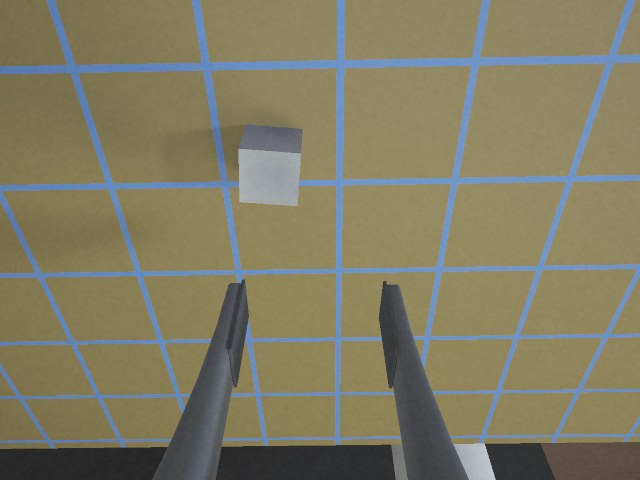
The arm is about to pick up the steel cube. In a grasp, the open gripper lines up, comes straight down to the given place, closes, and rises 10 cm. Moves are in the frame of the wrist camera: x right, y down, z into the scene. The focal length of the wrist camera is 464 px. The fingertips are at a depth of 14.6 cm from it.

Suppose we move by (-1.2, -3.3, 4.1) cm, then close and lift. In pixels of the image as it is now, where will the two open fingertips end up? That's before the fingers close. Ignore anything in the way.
(233, 202) and (338, 203)

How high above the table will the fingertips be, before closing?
0.7 cm

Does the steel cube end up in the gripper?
No

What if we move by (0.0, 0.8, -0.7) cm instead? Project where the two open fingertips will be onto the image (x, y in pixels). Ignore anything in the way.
(243, 329) and (383, 330)
